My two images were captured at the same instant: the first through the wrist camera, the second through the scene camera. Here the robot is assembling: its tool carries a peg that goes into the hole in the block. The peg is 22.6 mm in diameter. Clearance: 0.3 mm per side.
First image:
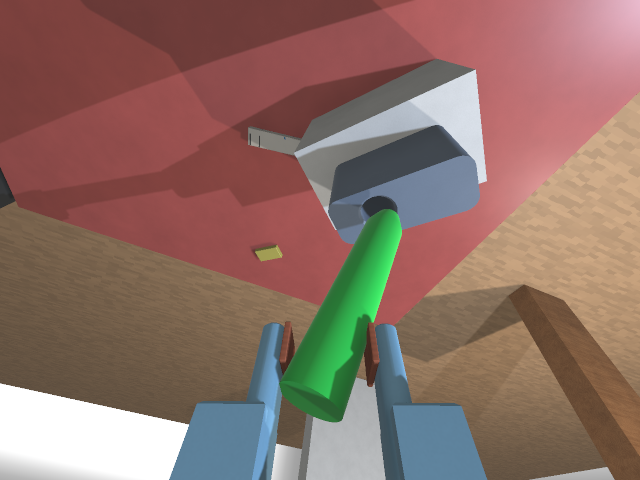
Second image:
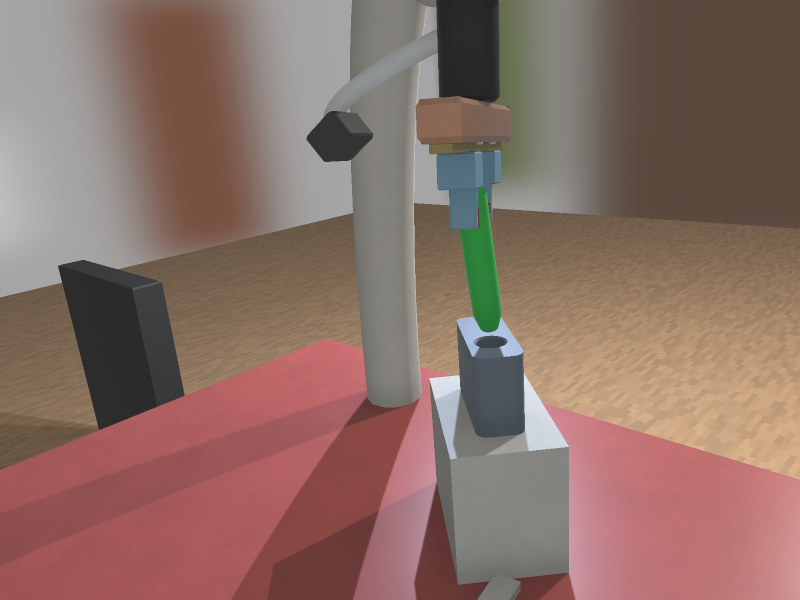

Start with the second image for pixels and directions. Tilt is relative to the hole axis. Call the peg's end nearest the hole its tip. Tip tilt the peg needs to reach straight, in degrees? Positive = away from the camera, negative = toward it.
-17°
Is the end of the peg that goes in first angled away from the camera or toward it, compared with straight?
away
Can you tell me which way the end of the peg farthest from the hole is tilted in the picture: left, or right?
Left
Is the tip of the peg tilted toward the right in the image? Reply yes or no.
yes
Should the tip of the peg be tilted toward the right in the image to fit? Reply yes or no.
no
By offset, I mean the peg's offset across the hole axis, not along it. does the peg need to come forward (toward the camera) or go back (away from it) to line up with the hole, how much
forward, 5.8 mm
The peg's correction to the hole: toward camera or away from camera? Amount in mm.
Toward camera, 5.8 mm.
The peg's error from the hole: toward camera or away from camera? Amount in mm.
Away from camera, 5.8 mm.
